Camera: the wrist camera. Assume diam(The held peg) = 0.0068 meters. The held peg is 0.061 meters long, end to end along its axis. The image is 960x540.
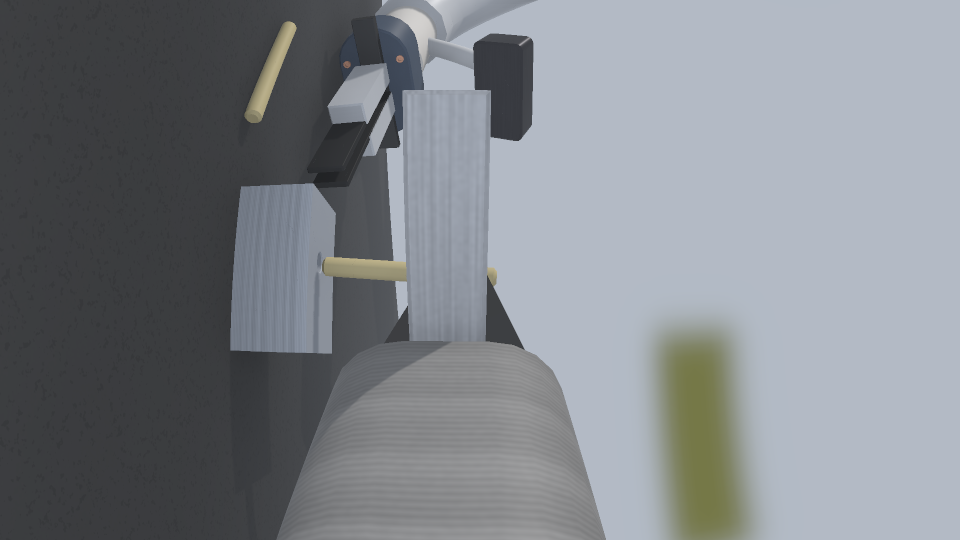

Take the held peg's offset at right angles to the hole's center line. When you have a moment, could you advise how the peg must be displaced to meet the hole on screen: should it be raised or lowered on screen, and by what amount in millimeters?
Raised, 1.3 mm
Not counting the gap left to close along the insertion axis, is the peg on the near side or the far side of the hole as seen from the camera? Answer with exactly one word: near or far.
near
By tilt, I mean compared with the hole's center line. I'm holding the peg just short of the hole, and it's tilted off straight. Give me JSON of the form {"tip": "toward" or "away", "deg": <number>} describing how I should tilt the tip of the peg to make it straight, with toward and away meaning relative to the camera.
{"tip": "toward", "deg": 4}
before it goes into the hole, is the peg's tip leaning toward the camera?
no
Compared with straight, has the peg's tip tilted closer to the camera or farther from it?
Farther from the camera.
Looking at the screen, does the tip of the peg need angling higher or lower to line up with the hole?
Lower
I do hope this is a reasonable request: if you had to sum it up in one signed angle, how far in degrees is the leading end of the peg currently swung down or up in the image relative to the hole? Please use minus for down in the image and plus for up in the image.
+4°
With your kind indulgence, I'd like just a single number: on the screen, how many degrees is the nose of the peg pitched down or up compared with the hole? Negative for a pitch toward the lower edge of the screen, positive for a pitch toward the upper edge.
+4°
